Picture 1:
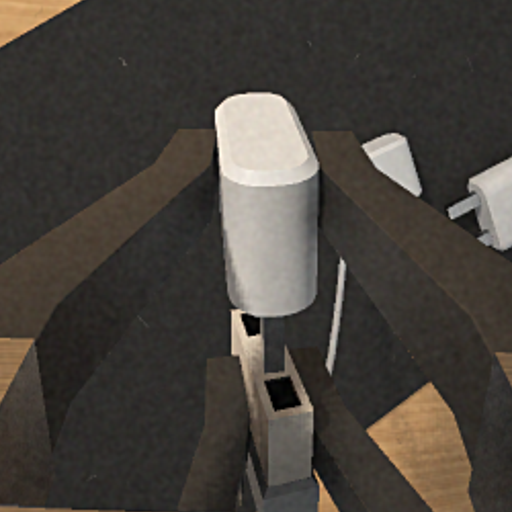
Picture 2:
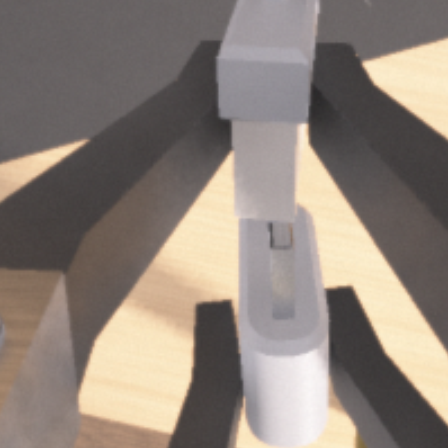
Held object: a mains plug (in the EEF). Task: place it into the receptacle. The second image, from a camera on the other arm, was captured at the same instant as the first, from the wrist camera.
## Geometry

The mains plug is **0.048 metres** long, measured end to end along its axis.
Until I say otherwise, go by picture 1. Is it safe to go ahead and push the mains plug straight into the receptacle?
Not yet. Twist the mains plug 9° anticlockwise, as seen from its rear end. Then guide it straight in.
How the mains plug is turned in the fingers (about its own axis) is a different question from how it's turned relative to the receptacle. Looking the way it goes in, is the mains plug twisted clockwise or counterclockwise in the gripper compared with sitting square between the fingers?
It's twisted counterclockwise in the gripper.
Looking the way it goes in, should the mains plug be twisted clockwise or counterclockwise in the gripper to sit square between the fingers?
It should be twisted clockwise in the gripper.
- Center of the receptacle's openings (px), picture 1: (267, 355)
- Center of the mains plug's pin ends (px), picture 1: (266, 324)
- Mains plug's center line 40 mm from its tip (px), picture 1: (262, 162)
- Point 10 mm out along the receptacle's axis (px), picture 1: (268, 319)
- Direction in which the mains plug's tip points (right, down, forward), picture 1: [0.03, 0.92, 0.39]
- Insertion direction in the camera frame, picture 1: [0.01, 0.93, 0.37]
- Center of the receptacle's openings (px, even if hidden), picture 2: (275, 152)
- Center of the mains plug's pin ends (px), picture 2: (277, 191)
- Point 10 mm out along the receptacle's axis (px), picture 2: (275, 195)
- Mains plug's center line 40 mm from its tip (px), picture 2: (281, 336)
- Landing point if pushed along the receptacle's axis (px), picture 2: (277, 153)
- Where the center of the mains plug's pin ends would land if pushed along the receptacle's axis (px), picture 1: (265, 356)
